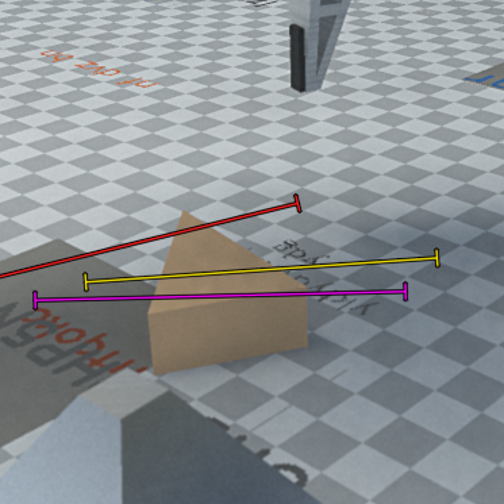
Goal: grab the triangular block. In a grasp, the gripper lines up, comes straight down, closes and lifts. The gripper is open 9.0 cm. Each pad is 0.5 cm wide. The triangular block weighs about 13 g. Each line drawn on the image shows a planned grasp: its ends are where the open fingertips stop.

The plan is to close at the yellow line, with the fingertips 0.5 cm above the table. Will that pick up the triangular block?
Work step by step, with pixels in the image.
Open fingertips: (85, 282) and (437, 257)
Way in: clear.
The fingers overlap it by 1.1 cm from their tips.
Width at the pads: 1.2 cm
Once gripped, the pads press on it about 20° from head-on.
Weight: about 13 g
Center of mass: (213, 295), 1.7 cm horizontally from the middle of where it's gripped
The pads can hold that.
Answer: Yes.
